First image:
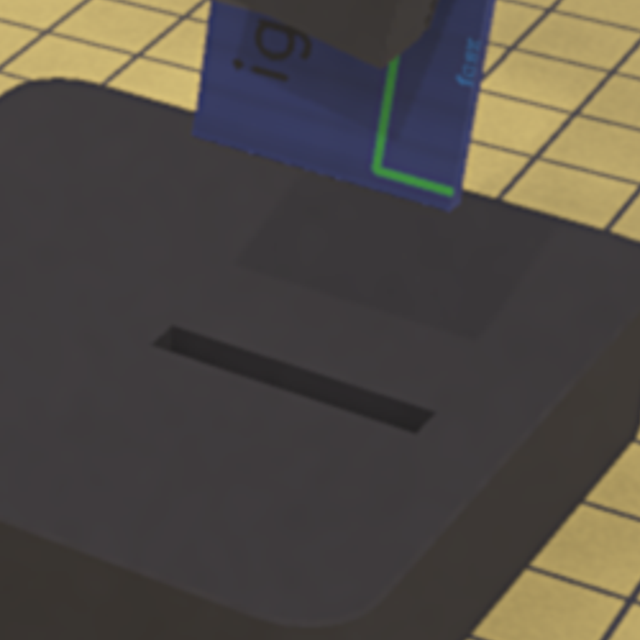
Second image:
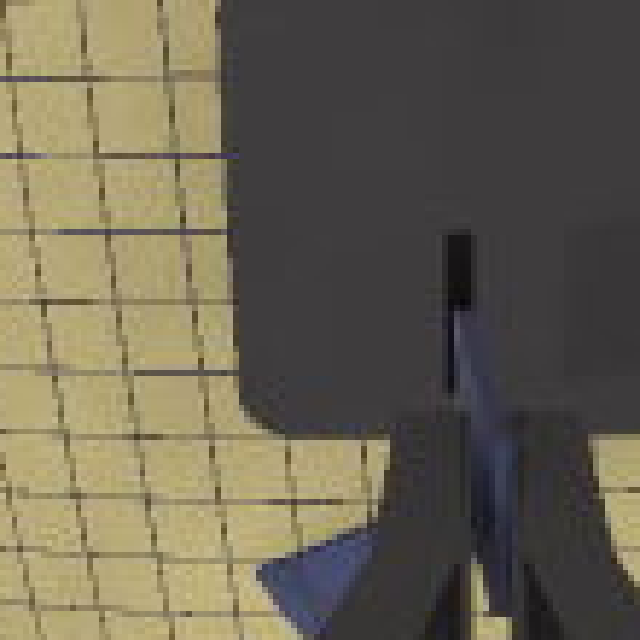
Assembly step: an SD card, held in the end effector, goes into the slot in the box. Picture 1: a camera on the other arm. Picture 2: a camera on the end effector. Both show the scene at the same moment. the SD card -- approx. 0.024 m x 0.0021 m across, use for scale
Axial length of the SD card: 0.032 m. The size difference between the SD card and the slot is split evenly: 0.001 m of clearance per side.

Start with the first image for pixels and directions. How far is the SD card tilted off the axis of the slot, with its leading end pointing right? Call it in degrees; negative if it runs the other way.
-3.2
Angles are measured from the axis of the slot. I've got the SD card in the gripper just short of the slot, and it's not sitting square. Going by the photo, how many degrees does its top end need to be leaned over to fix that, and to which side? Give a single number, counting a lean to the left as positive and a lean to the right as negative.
3.2°
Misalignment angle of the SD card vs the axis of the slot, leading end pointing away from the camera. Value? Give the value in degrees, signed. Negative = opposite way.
-7.1
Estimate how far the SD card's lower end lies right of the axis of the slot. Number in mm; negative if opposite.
1.1
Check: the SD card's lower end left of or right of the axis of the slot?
right
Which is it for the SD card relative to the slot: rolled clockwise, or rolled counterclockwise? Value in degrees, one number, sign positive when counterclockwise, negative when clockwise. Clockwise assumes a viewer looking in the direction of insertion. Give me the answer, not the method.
0.0
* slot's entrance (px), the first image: [290, 378]
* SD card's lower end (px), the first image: [322, 170]
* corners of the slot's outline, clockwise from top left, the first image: [150, 345], [172, 325], [436, 412], [415, 434]
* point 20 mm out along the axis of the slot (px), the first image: [309, 177]
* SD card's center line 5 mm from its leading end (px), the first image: [331, 115]
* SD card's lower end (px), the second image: [463, 392]
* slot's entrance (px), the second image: [458, 315]
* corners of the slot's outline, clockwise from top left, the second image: [443, 232], [473, 232], [473, 394], [444, 394]
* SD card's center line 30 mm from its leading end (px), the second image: [498, 524]
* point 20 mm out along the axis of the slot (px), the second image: [457, 385]
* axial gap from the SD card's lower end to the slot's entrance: 20.5 mm
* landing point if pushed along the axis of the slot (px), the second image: [464, 320]
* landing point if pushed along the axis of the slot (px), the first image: [303, 377]
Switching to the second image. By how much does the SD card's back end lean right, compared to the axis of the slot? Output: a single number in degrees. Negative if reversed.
7.8
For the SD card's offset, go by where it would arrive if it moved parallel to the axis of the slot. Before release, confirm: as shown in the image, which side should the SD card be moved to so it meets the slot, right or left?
Left
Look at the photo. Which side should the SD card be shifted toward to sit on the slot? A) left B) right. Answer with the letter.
A
